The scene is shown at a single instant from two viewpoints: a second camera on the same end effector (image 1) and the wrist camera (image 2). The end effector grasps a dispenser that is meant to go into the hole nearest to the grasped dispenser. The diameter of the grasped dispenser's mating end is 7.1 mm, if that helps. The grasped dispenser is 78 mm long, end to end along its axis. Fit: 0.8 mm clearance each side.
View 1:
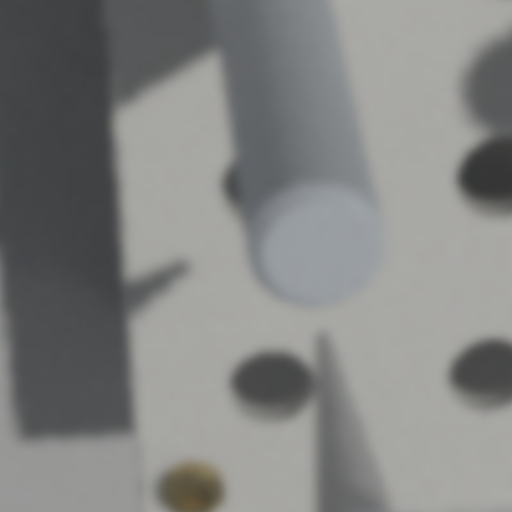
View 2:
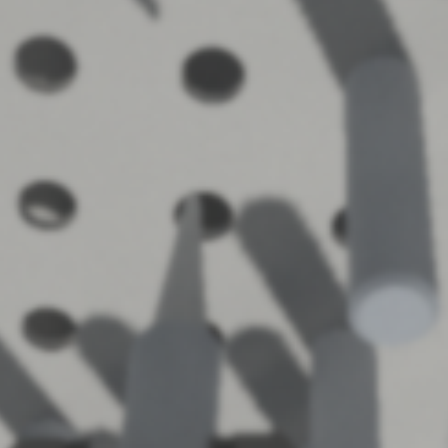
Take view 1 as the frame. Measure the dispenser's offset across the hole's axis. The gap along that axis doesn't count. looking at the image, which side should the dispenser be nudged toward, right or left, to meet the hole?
left
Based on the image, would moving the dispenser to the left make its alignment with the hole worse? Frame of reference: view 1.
No
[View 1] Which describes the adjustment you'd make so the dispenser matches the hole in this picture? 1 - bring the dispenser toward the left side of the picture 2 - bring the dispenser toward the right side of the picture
1
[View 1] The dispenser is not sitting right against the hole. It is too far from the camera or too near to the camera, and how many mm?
Too far from the camera, by 2 mm.
